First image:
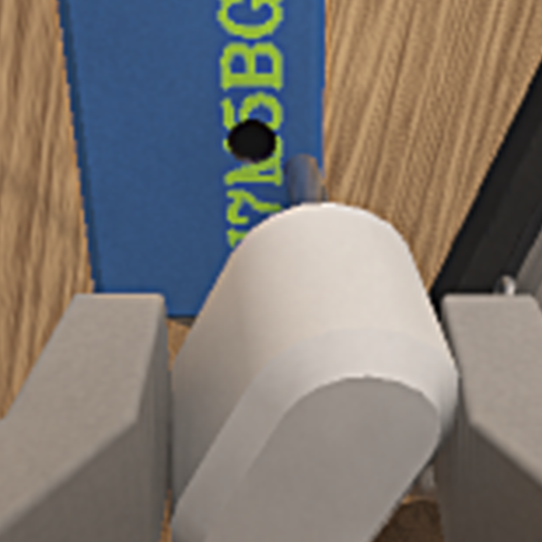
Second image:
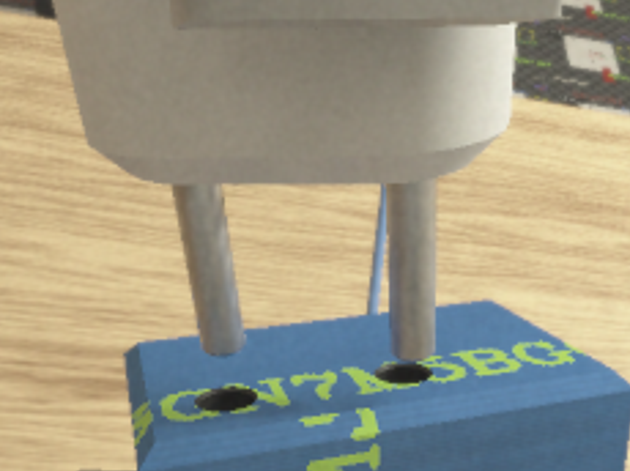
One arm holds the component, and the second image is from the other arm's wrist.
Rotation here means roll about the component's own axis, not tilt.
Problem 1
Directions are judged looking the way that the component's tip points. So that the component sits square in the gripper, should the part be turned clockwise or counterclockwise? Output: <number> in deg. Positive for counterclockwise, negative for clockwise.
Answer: 27
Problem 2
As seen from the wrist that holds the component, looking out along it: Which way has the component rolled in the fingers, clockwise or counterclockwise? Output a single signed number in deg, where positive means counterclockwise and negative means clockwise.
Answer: -27
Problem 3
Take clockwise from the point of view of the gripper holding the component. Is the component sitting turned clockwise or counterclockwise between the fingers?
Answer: Clockwise
